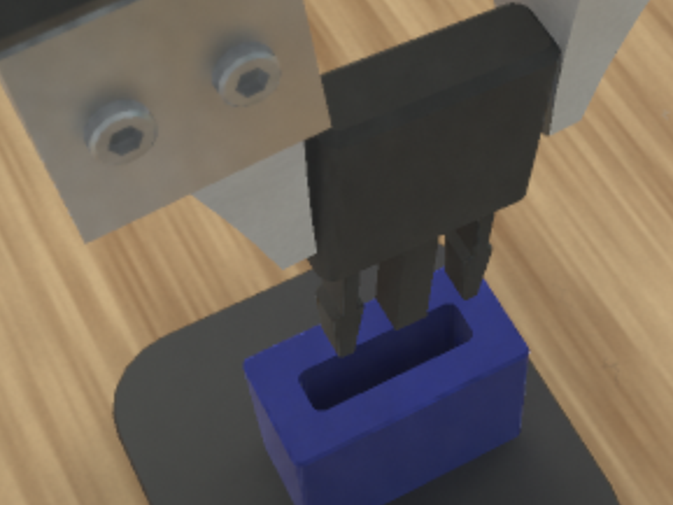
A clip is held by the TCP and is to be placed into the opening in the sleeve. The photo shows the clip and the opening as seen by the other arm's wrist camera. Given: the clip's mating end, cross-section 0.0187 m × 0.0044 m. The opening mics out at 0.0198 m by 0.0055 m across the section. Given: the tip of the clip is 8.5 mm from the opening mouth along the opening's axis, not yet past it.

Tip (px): (400, 309)
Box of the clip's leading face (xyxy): [320, 263, 479, 358]
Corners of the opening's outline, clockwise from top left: (294, 374), (453, 299), (476, 337), (316, 414)
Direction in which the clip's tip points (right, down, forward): [-0.10, 0.53, 0.84]
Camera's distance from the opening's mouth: 15.3 cm
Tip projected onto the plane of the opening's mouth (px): (402, 346)

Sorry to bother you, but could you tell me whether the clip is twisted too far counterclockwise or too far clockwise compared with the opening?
Counterclockwise

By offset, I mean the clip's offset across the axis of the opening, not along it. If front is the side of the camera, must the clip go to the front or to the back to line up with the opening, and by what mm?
To the front, 1.0 mm.

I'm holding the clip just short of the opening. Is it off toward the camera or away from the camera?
It's off away from the camera.

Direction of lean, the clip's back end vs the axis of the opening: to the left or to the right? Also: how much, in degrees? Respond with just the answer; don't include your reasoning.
5.1° right

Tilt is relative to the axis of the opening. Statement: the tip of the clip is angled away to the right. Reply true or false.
false
